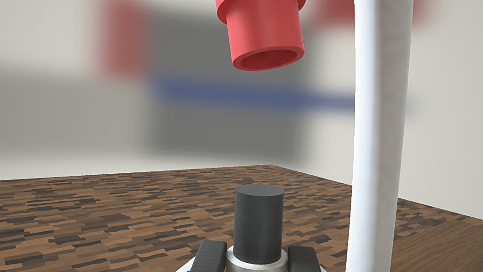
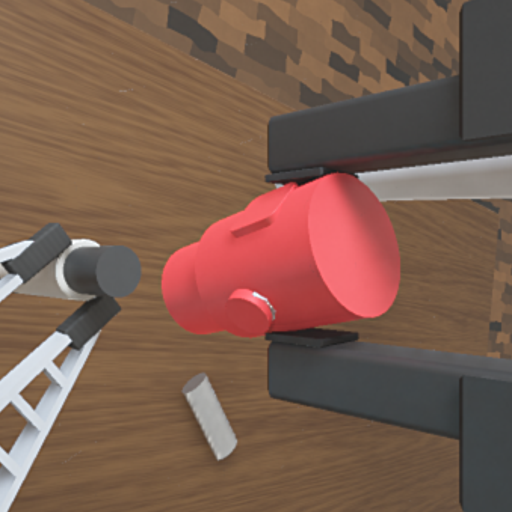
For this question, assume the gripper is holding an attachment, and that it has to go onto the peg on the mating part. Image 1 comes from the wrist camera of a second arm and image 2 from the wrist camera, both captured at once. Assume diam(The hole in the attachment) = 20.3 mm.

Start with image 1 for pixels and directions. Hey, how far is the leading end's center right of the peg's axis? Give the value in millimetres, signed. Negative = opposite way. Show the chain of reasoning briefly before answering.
Leading end at [268, 60], peg at [259, 189]
Gap along the axis ≈ 47.9 mm
Pushed straight on, it lands at [262, 193]
Its miss has a component of 2.9 px right
Scale that way ≈ 2.68 px/mm
Offset = 2.9 / 2.68 = 1.1 mm
So: +1.1
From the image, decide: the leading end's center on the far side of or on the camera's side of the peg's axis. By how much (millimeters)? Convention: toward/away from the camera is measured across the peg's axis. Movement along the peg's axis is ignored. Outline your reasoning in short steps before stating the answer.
Image 1: leading end at [268, 60], peg at [259, 189]
Image 2: leading end at [197, 290], peg at [119, 271]
Let g be the gap along the axis, d the offset away from image 1's camera, and s the offset to the right in image 1
s ≈ 1.1 mm
In image 1 it looks 45.2 mm out along the axis: 0.97 g + 0.24 d = 45.2
In image 2 it looks 4.6 mm across the axis (down is positive): -0.66 d + 0.75 s = 4.6
Solving: g = 48.0 mm, d = -5.7 mm
So: camera's side, 5.7 mm
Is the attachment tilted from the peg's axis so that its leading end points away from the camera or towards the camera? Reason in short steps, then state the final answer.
If it were straight, the attachment would be seen about 99° from end-on
It's seen about 107° from end-on
Its tail end leans 107 - 99 = 8° away from the camera, so its leading end points towards the camera
So: towards
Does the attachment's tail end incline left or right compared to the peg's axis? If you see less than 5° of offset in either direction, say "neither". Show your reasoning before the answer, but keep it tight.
Leading end at [268, 60]
20 mm back along its center line: [260, 5]
If it were straight, that would be at [270, 1]
The difference has a component of 10.2 px left
At about 2.84 px/mm, that's 10.2 / 2.84 = 3.6 mm
Its tail end leans asin(3.6 / 20) = 10° that way, so its leading end points right
So: left
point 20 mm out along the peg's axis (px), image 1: [262, 137]
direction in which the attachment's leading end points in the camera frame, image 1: [0.13, 0.99, -0.07]
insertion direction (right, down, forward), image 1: [-0.04, 1.00, 0.08]
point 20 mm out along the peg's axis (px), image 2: [151, 272]
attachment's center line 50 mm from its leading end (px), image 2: [339, 248]
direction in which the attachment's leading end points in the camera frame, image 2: [-0.63, 0.23, 0.74]
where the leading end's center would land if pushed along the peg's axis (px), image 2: [110, 284]
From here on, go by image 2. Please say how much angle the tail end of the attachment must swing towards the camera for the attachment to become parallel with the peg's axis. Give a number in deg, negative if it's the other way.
-1
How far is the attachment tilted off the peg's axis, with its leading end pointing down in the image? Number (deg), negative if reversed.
+13
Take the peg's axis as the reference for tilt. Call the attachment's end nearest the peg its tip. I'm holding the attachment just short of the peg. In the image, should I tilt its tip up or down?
Up
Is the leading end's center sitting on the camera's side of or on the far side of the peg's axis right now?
camera's side
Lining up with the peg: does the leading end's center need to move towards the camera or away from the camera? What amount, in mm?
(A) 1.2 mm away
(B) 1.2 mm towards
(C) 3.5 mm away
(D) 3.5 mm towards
C
